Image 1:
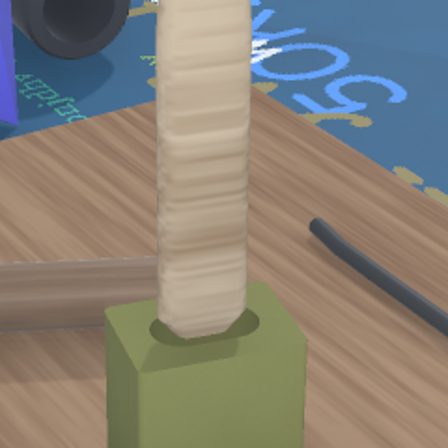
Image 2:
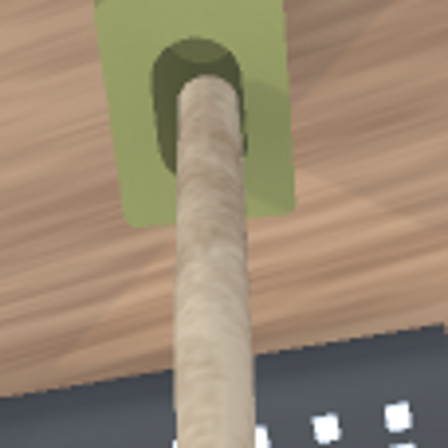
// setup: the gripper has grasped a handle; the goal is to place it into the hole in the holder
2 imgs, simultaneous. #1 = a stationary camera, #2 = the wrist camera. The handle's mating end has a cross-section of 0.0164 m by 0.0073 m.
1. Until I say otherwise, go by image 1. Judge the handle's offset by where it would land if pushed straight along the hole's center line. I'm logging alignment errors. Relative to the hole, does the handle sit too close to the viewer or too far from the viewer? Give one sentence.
It sits too close to the viewer.
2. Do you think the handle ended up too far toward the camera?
Yes
